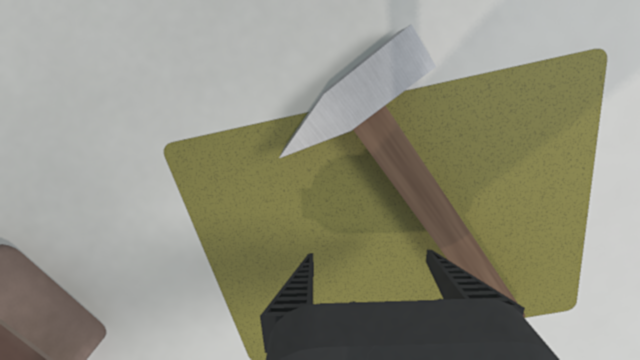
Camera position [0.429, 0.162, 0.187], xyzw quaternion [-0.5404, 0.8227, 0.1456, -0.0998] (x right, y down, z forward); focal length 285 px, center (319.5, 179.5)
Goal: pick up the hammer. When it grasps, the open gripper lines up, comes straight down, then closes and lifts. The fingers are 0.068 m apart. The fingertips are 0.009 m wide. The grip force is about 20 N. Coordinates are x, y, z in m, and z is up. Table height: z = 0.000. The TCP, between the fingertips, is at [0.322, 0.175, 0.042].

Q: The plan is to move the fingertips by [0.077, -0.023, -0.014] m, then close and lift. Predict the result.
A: The fingers miss it, and close on air.

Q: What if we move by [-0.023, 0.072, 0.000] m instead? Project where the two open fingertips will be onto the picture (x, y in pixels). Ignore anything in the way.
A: [227, 322] and [330, 319]

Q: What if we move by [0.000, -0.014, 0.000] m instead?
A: [334, 251] and [448, 247]

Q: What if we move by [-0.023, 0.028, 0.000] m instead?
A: [287, 302] and [393, 298]

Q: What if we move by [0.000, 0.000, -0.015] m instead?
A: [313, 244] and [417, 241]

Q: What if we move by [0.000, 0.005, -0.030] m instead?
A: [307, 236] and [403, 233]
